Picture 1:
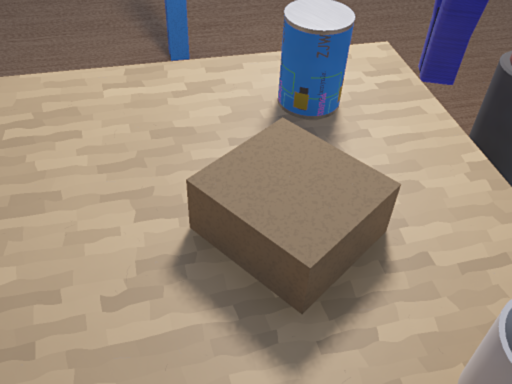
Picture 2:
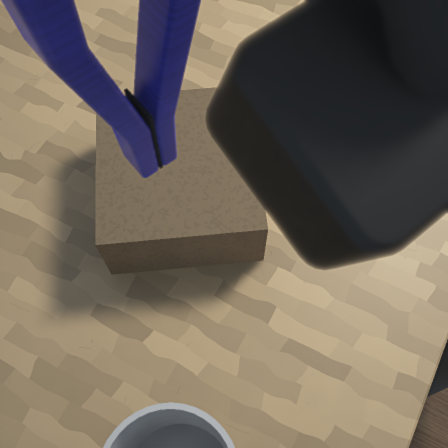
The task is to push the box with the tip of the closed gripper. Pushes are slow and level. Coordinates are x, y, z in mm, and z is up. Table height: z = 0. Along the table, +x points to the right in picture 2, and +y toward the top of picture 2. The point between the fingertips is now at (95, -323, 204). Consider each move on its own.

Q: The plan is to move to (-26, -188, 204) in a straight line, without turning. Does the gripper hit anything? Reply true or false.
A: false

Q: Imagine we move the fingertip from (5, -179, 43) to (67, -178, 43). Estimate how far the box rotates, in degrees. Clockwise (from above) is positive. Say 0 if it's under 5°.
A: 26

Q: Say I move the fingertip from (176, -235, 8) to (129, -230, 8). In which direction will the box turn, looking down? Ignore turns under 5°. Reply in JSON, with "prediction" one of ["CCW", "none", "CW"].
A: {"prediction": "none"}

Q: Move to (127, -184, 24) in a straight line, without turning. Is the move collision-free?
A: No

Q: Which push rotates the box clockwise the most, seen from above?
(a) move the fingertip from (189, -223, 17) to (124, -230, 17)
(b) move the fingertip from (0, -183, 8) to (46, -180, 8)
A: (b)

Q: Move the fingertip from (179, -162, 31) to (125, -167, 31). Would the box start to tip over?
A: No
